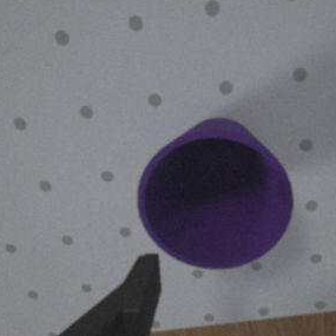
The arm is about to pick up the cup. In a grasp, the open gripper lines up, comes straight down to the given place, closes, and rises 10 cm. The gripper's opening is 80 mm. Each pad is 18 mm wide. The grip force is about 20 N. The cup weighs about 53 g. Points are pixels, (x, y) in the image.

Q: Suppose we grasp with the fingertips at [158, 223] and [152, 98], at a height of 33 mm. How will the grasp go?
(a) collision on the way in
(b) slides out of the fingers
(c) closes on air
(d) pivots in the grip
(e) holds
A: b
